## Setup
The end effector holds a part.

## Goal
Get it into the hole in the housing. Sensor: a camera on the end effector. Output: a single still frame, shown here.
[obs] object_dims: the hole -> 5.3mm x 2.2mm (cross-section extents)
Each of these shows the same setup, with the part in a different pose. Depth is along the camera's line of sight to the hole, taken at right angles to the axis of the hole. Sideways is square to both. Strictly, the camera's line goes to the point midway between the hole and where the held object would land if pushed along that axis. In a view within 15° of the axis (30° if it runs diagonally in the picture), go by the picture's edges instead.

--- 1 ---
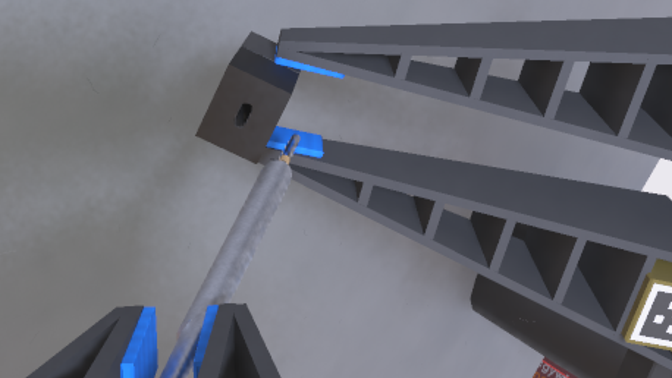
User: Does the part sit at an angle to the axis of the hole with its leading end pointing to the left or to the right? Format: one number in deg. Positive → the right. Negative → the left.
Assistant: 4
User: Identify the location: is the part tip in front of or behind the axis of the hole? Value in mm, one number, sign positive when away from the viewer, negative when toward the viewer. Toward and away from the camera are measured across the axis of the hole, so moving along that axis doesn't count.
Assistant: 0.7
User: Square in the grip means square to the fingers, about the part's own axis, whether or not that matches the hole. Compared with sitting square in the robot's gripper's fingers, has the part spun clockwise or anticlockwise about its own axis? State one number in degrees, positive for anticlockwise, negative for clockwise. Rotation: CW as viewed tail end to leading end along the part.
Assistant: -29
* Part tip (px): x=292, y=143

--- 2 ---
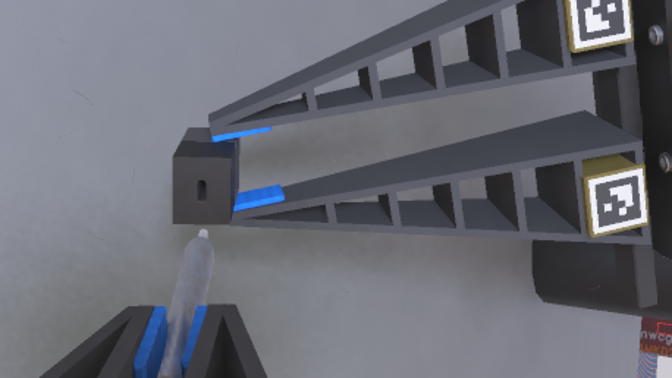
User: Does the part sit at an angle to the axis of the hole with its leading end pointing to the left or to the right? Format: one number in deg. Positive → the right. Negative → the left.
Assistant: -1
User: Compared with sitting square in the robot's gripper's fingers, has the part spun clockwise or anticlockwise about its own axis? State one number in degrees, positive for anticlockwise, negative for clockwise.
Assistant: -6
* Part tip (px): x=202, y=240

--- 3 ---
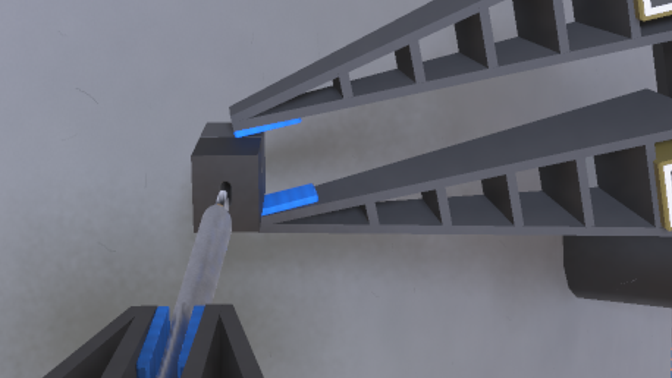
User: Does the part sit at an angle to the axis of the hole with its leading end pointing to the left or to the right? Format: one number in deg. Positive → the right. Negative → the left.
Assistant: 0
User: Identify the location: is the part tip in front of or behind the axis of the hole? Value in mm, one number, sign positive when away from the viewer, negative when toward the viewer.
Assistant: 0.0
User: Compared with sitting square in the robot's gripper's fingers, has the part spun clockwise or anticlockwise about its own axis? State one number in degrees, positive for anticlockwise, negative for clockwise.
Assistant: 0
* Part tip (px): x=223, y=201

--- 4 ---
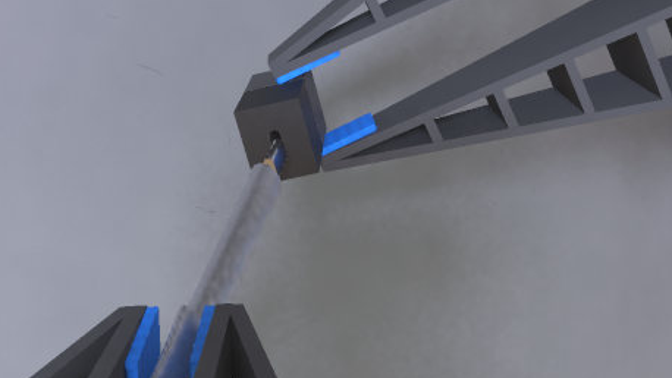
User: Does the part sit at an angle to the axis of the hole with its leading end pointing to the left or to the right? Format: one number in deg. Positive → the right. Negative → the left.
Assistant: 4
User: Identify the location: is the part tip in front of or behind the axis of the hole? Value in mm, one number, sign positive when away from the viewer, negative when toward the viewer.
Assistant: -1.5
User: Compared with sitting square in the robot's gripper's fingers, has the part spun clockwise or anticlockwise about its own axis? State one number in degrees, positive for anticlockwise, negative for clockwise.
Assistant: 16
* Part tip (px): x=280, y=149

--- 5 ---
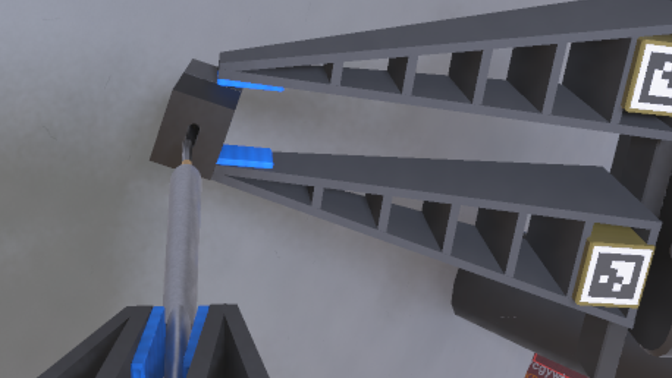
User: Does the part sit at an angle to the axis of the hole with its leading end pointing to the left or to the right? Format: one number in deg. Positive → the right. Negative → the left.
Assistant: -10
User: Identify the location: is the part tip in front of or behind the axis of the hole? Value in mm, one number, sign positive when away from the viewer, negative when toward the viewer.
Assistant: -1.5
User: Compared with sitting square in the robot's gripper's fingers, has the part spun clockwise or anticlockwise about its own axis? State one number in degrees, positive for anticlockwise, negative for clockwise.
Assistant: -5
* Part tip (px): x=187, y=150

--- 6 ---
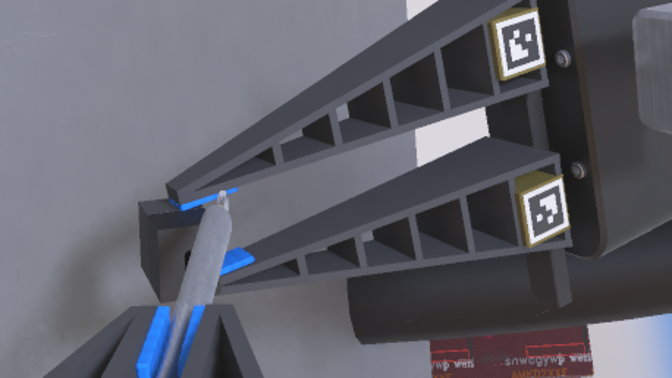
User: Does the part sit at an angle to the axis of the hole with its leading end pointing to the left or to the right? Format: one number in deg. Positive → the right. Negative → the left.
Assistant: 20
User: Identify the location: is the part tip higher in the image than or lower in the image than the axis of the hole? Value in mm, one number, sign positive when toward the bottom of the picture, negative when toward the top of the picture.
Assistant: -18.5
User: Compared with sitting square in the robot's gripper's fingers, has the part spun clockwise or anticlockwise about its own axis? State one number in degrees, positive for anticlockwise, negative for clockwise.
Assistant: 0
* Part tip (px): x=223, y=201
